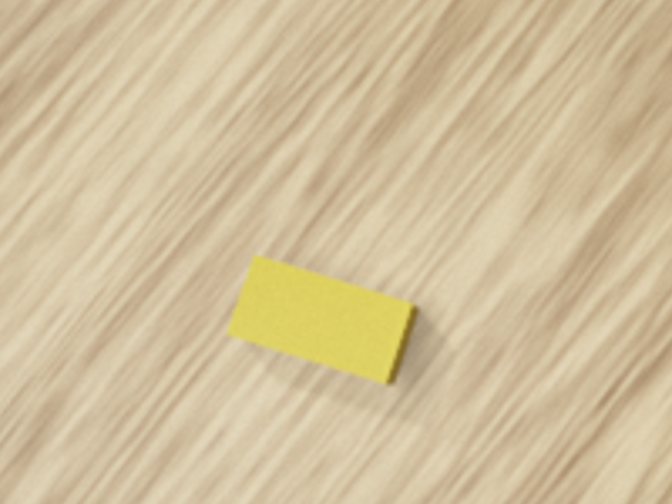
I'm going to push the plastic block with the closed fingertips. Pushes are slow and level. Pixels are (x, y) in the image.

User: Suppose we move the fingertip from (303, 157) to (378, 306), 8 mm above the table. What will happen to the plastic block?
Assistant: It slides, and turns clockwise by about 20° (seen from above).
